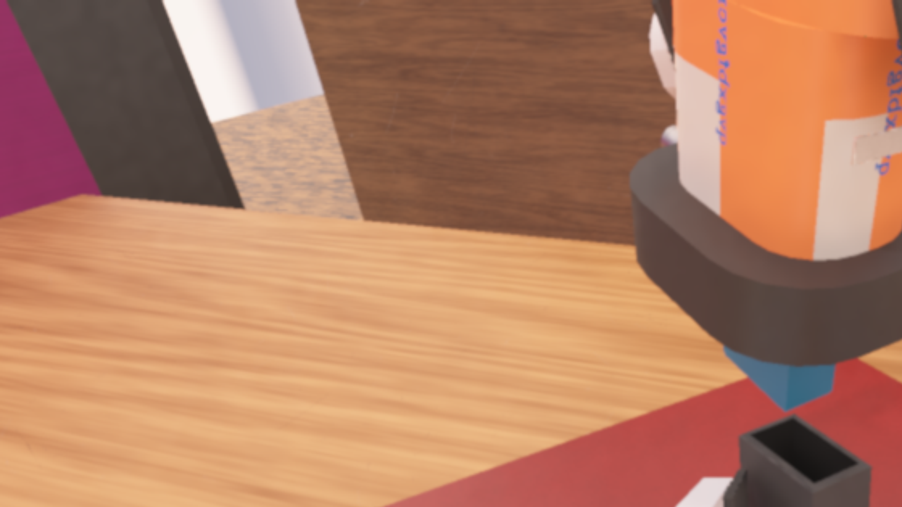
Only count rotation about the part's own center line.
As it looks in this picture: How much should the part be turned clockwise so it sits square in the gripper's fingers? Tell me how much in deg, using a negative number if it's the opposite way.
-1
